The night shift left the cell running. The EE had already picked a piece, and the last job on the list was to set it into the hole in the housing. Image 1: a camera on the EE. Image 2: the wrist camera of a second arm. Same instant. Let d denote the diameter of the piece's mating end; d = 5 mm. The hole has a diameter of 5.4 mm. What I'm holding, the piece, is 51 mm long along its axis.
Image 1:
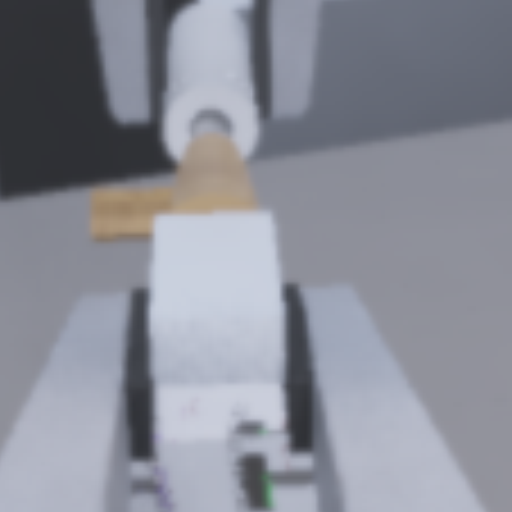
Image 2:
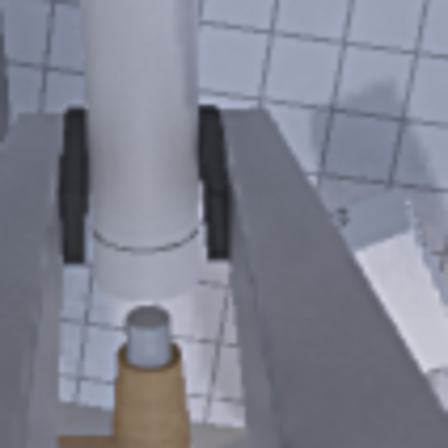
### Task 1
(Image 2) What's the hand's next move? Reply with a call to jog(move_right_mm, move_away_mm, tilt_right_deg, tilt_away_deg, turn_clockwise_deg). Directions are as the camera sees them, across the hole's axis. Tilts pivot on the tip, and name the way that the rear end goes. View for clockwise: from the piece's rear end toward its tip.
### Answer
jog(0.0, 0.0, 0, 0, 0)
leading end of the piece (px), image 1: (211, 146)
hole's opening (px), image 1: (210, 130)
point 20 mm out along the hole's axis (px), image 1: (212, 192)
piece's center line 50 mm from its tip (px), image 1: (217, 345)
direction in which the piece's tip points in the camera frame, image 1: [-0.05, -0.35, 0.93]
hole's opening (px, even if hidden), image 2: (146, 272)
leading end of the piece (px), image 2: (148, 317)
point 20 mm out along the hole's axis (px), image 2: (151, 418)
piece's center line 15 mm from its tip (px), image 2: (151, 423)
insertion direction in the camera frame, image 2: [-0.01, -0.94, -0.33]
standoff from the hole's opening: 6 mm
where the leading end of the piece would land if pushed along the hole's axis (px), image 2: (146, 272)
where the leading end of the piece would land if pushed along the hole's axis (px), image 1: (210, 130)
